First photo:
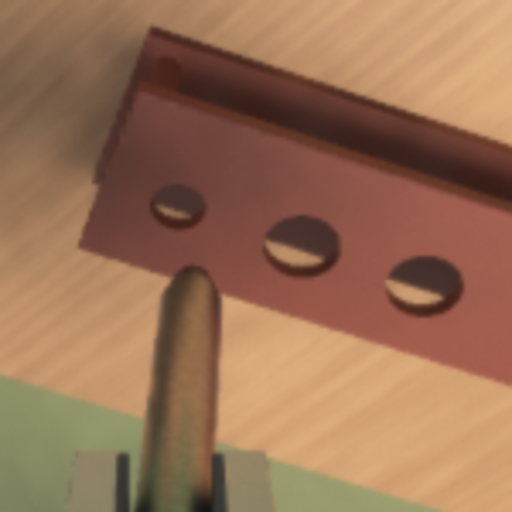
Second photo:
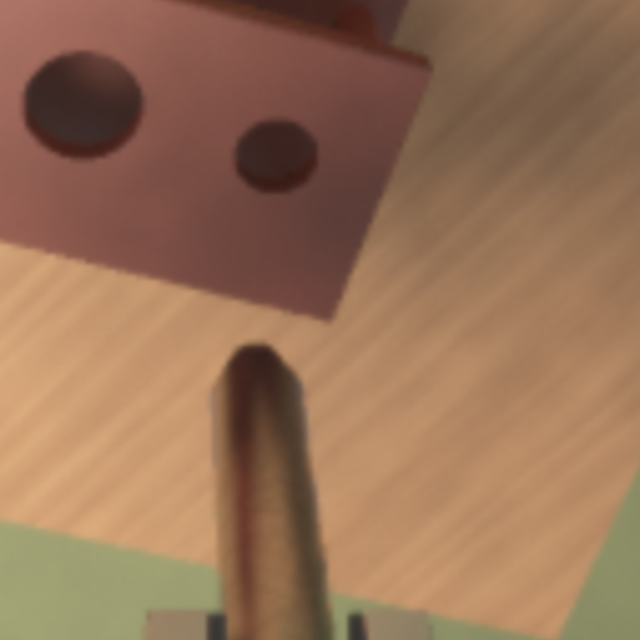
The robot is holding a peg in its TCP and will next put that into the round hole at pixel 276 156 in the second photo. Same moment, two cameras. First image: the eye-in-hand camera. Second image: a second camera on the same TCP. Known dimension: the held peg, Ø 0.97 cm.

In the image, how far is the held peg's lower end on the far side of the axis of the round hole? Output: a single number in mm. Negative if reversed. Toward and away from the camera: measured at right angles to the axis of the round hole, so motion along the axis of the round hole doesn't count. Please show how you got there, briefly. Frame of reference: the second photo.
The second photo: tip at [254, 363], round hole at [276, 156]
The first photo: tip at [193, 279], round hole at [178, 207]
Let g be the gap along the axis, d the offset away from the second photo's camera, and s the offset to the right in the second photo
s ≈ -4.9 mm
In the second photo it looks 20.7 mm out along the axis: 0.5 g + 0.86 d + 0.02 s = 20.7
In the first photo it looks 10.5 mm out along the axis: 0.6 g - 0.78 d + 0.14 s = 10.5
Solving: g = 28.5 mm, d = 7.6 mm
=> 7.6
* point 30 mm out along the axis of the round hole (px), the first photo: [165, 325]
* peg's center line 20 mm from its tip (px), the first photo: [185, 375]
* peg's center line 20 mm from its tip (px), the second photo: [265, 495]
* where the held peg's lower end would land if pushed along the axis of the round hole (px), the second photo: [241, 217]
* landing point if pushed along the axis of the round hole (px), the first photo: [202, 171]
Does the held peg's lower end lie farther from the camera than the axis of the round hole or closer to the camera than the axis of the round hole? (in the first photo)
closer
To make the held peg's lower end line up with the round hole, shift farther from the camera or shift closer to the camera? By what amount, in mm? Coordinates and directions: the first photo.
8.2 mm farther
